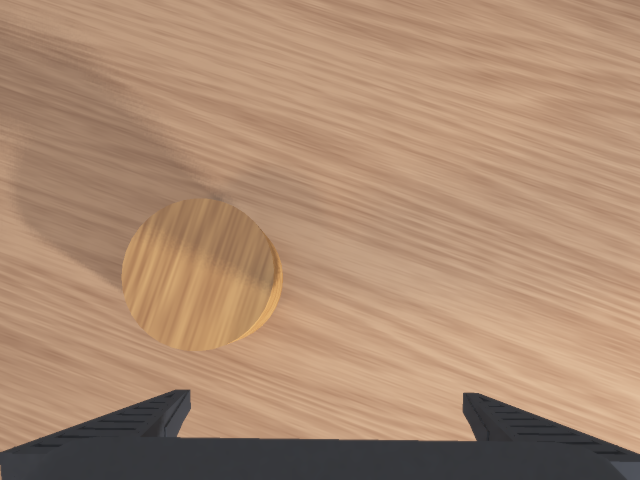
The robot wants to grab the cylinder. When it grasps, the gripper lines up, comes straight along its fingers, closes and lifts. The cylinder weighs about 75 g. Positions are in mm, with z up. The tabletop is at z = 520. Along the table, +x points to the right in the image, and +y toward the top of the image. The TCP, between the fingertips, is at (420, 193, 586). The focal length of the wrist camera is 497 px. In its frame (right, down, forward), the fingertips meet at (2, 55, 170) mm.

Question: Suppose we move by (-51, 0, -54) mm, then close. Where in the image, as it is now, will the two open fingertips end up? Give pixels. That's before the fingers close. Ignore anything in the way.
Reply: (111, 375) and (316, 378)

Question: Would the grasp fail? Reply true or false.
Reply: true
